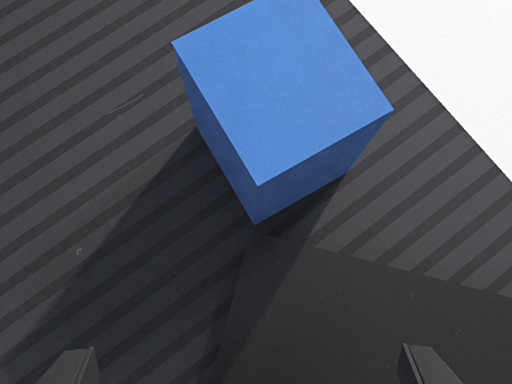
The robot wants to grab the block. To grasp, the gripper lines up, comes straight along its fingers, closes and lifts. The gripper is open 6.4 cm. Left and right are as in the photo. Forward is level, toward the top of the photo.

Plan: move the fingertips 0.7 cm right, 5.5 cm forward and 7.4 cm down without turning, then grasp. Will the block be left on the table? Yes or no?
Yes

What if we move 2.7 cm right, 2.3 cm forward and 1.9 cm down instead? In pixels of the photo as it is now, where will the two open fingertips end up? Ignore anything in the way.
(231, 258) and (474, 256)
